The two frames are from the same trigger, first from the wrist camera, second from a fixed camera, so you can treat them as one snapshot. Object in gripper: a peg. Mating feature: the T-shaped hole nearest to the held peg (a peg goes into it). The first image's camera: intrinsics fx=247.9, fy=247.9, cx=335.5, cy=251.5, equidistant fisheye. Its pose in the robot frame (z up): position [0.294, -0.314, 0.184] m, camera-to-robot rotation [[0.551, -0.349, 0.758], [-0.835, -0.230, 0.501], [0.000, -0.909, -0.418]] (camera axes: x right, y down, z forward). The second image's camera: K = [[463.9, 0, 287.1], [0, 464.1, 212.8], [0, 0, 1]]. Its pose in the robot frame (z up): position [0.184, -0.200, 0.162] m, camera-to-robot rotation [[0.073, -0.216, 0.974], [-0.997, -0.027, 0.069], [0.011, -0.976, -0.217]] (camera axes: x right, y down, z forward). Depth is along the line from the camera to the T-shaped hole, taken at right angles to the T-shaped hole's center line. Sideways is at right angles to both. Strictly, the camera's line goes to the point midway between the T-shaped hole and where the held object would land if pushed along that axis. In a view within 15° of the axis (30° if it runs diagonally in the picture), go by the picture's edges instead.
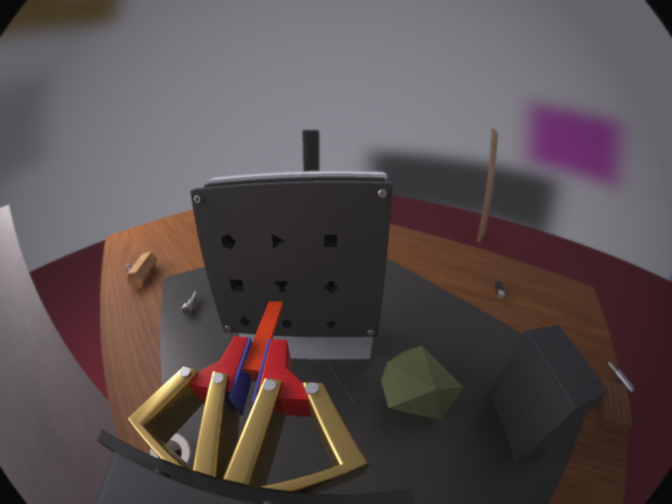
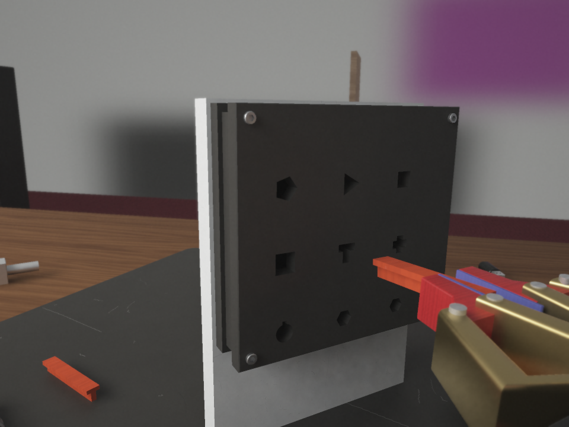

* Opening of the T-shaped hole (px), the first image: (282, 286)
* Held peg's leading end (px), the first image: (276, 307)
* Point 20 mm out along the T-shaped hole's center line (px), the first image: (275, 305)
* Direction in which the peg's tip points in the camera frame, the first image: [-0.01, -0.36, 0.93]
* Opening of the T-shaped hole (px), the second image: (346, 253)
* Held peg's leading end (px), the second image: (380, 266)
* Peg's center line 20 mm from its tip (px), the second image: (416, 279)
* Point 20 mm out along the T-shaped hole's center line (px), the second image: (375, 266)
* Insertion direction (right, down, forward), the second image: [-0.49, -0.19, 0.85]
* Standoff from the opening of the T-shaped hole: 21.9 mm
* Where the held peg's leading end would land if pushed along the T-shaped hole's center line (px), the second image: (348, 252)
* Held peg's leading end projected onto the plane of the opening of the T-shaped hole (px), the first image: (283, 286)
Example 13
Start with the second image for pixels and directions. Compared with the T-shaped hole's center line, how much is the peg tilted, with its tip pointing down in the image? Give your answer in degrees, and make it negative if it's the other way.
3
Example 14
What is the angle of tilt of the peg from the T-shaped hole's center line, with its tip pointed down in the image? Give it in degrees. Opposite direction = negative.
3
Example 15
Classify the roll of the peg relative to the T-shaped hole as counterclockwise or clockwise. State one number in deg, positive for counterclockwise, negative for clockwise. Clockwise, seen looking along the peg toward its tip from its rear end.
0
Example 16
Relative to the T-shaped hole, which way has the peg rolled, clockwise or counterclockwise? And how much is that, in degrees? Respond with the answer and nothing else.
0 deg
